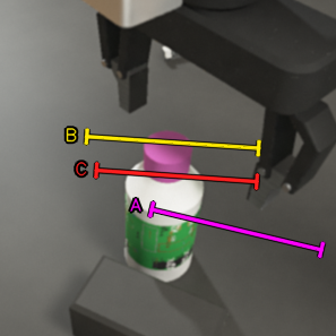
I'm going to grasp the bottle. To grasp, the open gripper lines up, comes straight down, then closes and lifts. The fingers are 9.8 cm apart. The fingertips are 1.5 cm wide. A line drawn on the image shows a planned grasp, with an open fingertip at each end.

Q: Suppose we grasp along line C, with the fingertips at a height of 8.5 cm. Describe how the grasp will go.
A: It's held firmly, and lifts cleanly.
